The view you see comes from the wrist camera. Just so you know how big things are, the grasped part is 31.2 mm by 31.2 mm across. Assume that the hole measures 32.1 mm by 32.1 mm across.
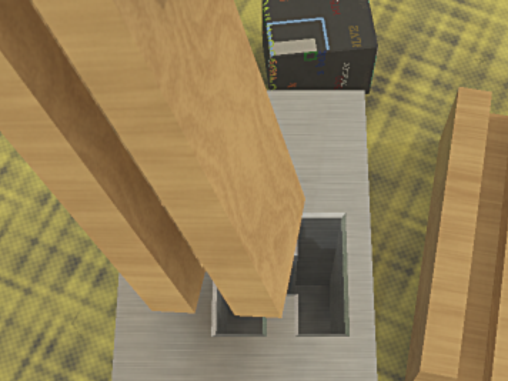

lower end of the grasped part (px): (229, 254)
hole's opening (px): (280, 272)
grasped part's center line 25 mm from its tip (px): (192, 189)
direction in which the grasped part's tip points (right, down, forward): [0.25, 0.42, 0.87]
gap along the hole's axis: 16.2 mm
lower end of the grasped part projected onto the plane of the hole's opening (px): (232, 281)
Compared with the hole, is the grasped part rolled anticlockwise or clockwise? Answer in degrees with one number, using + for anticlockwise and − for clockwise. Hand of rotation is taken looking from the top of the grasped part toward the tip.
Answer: -10
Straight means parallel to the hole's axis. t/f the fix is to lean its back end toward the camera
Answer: true
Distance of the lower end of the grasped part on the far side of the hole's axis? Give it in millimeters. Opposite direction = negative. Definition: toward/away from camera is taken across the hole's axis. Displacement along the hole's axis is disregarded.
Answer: -1.8
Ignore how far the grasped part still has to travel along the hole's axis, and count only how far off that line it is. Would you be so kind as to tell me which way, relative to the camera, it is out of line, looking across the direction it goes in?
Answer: Toward the camera
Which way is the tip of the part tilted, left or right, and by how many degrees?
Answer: Right, 14 degrees
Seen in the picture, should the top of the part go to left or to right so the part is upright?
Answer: right
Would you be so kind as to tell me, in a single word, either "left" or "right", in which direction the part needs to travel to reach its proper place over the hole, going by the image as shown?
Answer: right
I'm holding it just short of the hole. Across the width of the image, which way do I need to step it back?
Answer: To the right.
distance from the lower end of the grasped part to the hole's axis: 12.2 mm
